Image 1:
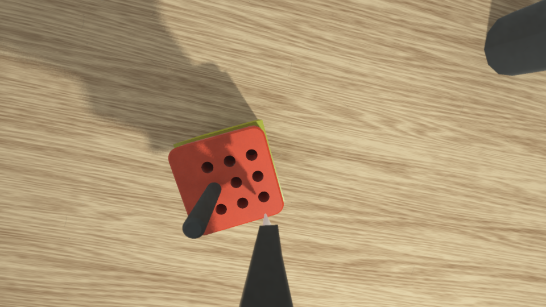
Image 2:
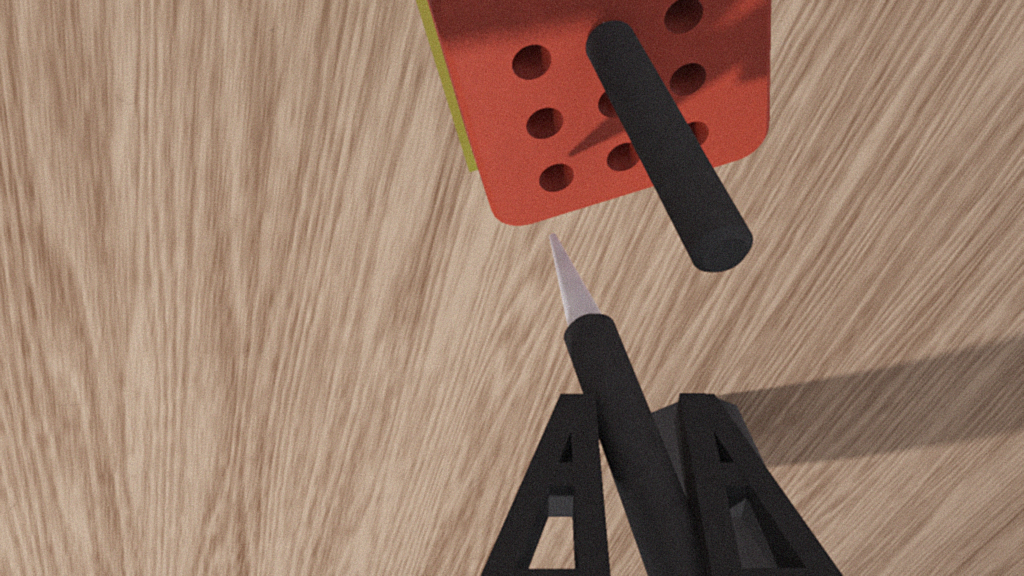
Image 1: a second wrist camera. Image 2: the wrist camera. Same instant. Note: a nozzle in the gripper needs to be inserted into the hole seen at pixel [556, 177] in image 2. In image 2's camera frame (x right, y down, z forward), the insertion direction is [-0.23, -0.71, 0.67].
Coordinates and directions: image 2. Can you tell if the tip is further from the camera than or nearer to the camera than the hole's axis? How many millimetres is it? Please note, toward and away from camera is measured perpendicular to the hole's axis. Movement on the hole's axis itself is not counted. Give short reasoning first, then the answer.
Image 2: tip at [552, 235], hole at [556, 177]
Image 1: tip at [265, 214], hole at [263, 196]
Let g be the gap along the axis, d the offset away from image 2's camera, and s the offset to the right in image 2
s ≈ -3.7 mm
In image 2 it looks 7.6 mm out along the axis: 0.68 g + 0.73 d + 0.01 s = 7.6
In image 1 it looks -0.6 mm across the axis (right is positive): 0.98 d - 0.22 s = -0.6
Solving: g = 12.8 mm, d = -1.4 mm
Final answer: Nearer, 1.4 mm
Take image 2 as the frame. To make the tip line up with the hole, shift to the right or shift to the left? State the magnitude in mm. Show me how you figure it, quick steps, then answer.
Tip at [552, 235], hole at [556, 177]
Gap along the axis ≈ 12.9 mm
Pushed straight in, it lands at [531, 180]
Its miss has a component of 23.9 px to the left
Scale that way ≈ 6.42 px/mm
Offset = 23.9 / 6.42 = 3.7 mm
Final answer: Right, 3.7 mm
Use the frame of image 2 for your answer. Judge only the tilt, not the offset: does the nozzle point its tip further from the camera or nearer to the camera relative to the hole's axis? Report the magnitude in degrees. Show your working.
If it were straight, the nozzle would be seen about 46° from end-on
It's seen about 46° from end-on
Its rear end leans 46 - 46 = 0°
Final answer: 0 degrees
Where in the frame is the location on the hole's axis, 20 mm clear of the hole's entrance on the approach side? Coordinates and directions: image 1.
[266, 212]
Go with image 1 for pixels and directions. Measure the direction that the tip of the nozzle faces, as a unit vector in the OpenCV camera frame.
[-0.08, -0.15, 0.99]
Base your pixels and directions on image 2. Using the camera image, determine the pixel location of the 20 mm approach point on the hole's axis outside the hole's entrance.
[592, 266]
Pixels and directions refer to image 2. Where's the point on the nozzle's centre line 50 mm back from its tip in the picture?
[666, 534]
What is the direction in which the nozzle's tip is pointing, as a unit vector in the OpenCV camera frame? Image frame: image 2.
[-0.23, -0.70, 0.67]
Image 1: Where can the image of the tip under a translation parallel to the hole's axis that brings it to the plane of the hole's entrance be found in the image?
[263, 204]
